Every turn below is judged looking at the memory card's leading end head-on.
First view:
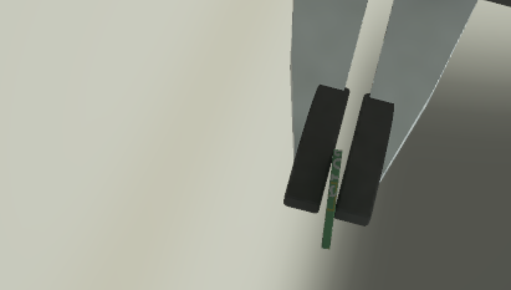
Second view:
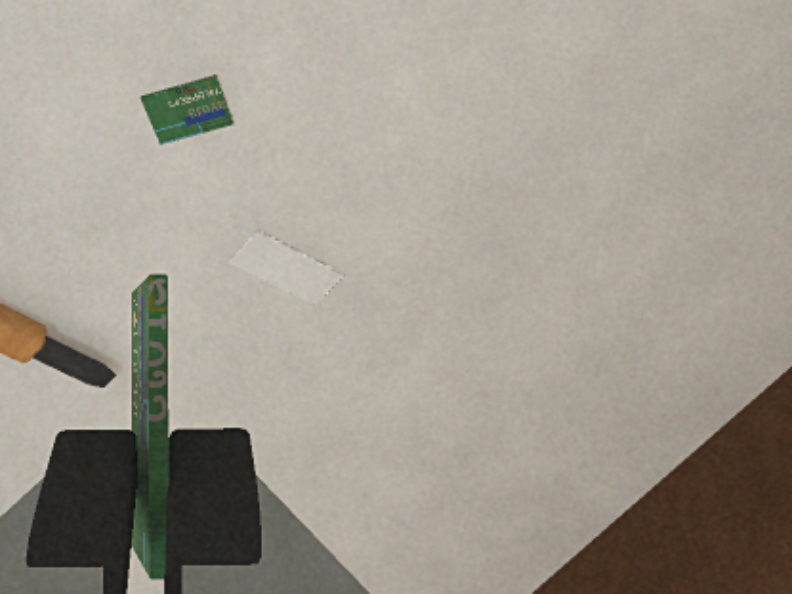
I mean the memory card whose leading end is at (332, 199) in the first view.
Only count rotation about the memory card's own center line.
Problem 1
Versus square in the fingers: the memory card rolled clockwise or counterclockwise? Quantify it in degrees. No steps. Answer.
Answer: Counterclockwise, 7 deg

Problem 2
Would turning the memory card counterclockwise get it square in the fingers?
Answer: No
